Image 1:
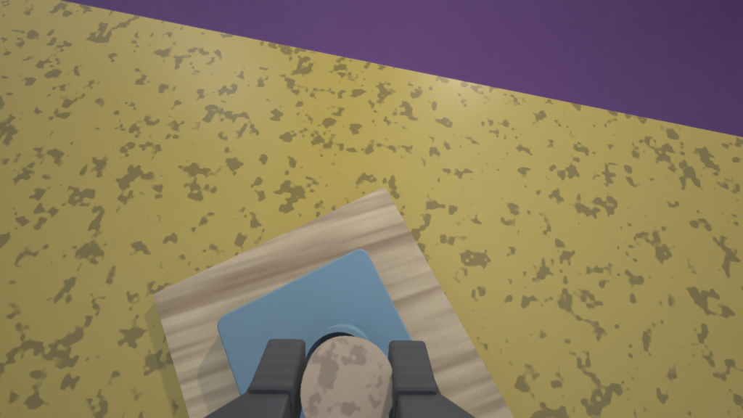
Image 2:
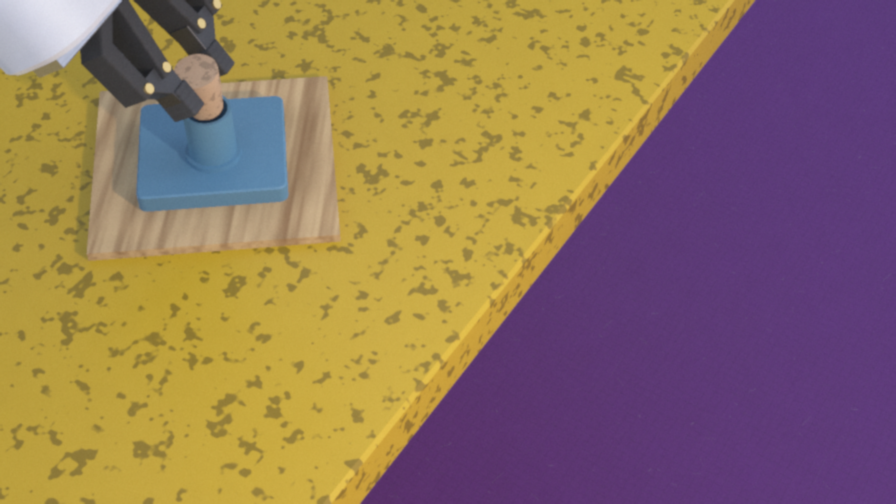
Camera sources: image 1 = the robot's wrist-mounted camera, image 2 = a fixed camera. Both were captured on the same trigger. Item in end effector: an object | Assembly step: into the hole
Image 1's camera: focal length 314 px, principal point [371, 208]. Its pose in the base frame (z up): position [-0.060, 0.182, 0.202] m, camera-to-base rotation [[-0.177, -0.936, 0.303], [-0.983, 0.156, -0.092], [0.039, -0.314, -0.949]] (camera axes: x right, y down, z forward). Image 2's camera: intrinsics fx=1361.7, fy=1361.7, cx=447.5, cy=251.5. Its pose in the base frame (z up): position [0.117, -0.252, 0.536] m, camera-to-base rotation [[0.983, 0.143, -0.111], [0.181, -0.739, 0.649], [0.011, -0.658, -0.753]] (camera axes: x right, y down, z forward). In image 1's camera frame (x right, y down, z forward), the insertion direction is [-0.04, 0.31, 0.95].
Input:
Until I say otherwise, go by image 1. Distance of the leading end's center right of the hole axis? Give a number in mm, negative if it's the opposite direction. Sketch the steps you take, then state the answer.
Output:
Leading end at [337, 369], hole at [337, 368]
Gap along the axis ≈ 1.4 mm
Pushed straight in, it lands at [338, 368]
Its miss has a component of 0.3 px right
Scale that way ≈ 3.43 px/mm
Offset = 0.3 / 3.43 = 0.1 mm
So: 0.1

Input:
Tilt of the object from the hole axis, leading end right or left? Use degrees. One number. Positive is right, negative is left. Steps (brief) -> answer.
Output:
Leading end at [337, 369]
20 mm back along its center line: [346, 382]
If it were straight, that would be at [332, 383]
The difference has a component of 13.6 px right
At about 4.4 px/mm, that's 13.6 / 4.4 = 3.1 mm
Its tail end leans asin(3.1 / 20) = 9° that way, so its leading end points left
So: -9
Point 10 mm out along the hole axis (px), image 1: [335, 374]
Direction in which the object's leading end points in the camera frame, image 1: [-0.19, 0.32, 0.93]
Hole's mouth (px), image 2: [206, 108]
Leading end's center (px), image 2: [205, 106]
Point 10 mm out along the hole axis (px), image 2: [203, 92]
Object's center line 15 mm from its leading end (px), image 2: [199, 86]
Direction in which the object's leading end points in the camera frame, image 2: [0.03, 0.54, 0.84]
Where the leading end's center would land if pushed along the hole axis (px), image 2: [206, 108]

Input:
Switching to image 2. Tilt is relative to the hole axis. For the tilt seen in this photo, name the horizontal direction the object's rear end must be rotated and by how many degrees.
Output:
Right, 4°

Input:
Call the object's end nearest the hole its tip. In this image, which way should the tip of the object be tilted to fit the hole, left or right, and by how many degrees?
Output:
Left, 4 degrees
